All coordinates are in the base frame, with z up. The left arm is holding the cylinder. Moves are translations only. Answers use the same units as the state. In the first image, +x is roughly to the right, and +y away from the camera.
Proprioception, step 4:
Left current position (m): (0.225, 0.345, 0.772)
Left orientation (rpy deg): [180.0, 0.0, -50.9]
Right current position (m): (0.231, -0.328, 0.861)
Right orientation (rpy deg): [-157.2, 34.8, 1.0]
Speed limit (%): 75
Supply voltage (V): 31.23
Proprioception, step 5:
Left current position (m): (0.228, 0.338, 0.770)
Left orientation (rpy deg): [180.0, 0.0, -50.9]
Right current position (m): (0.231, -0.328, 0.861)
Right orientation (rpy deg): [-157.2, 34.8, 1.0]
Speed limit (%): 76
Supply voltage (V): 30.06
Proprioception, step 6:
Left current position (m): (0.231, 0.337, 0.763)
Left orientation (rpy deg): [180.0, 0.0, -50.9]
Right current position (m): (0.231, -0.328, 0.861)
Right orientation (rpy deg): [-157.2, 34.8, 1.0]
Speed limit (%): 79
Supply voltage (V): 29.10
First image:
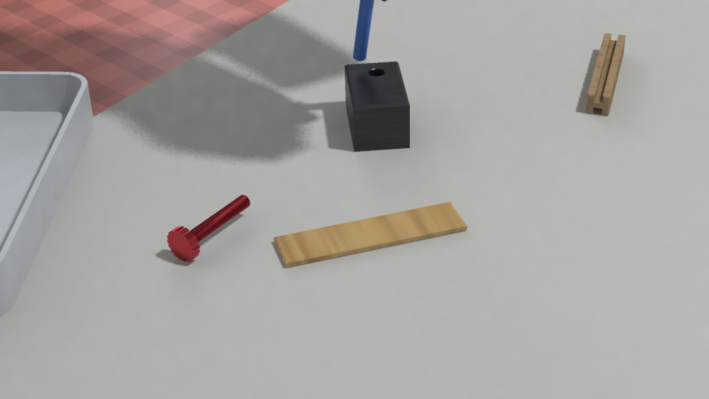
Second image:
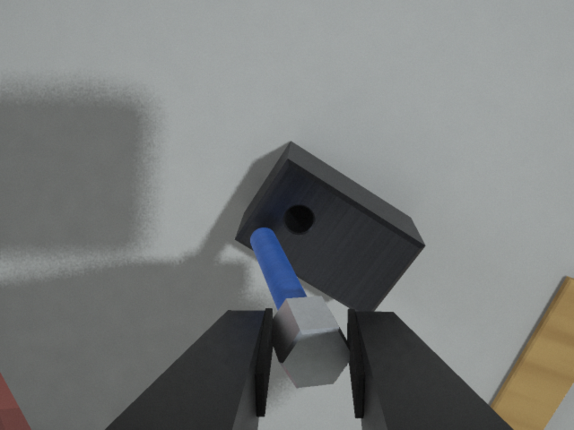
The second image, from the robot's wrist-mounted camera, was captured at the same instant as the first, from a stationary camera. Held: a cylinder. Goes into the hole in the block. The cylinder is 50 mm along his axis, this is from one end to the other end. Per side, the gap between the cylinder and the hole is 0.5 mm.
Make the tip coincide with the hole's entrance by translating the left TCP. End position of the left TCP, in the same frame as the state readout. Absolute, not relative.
(0.239, 0.332, 0.758)
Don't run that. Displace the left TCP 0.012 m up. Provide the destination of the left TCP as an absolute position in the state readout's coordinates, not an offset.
(0.231, 0.337, 0.775)
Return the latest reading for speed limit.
79%
